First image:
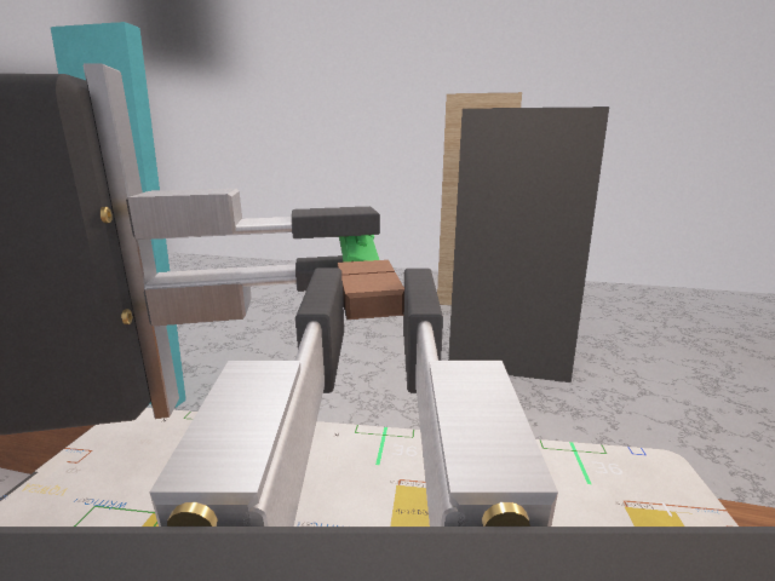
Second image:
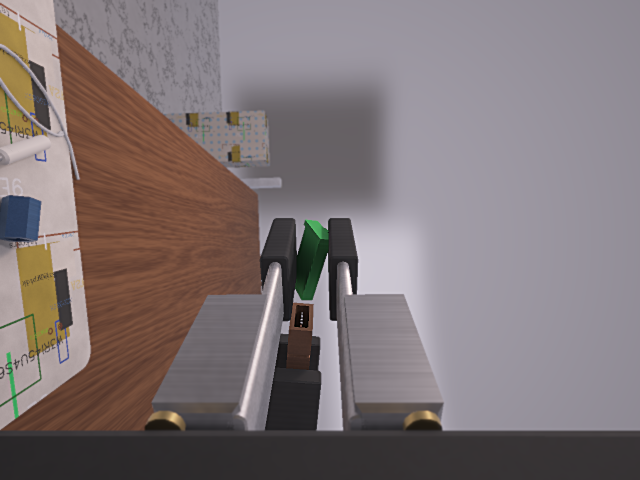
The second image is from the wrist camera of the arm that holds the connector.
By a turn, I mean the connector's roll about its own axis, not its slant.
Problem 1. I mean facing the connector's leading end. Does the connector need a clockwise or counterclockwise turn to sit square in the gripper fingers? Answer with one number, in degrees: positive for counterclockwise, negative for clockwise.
23
